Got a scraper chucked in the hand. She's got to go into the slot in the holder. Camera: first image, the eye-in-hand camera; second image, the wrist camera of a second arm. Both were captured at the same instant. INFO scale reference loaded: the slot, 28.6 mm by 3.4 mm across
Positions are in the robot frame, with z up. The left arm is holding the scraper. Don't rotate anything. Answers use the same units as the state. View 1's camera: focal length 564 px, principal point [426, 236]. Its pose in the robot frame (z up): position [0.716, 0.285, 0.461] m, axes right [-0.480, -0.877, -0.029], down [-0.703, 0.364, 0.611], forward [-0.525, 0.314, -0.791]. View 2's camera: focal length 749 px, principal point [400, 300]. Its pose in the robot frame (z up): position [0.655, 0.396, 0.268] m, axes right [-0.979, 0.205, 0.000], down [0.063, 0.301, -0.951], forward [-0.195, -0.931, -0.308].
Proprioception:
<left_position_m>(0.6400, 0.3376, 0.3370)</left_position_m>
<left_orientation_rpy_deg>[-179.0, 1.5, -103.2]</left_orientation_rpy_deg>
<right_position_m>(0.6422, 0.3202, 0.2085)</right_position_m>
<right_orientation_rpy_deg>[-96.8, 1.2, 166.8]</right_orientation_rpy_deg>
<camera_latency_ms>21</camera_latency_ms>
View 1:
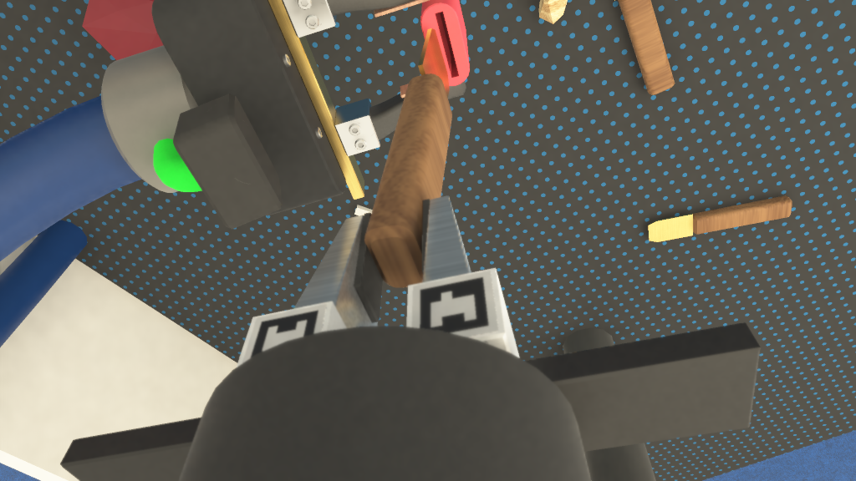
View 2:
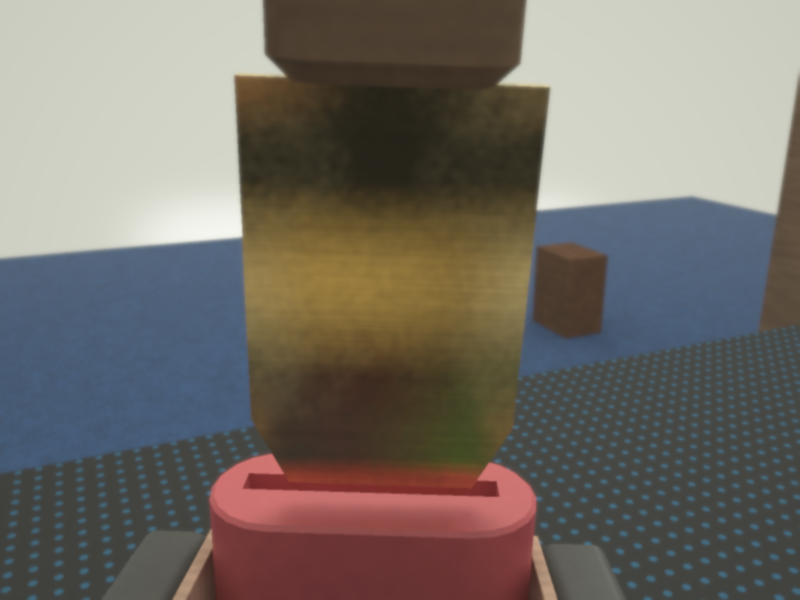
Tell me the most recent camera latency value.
21 ms
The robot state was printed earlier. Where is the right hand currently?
(0.6422, 0.3202, 0.2085)
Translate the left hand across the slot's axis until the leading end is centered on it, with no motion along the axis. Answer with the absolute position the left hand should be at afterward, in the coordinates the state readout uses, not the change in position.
(0.6404, 0.3342, 0.3370)
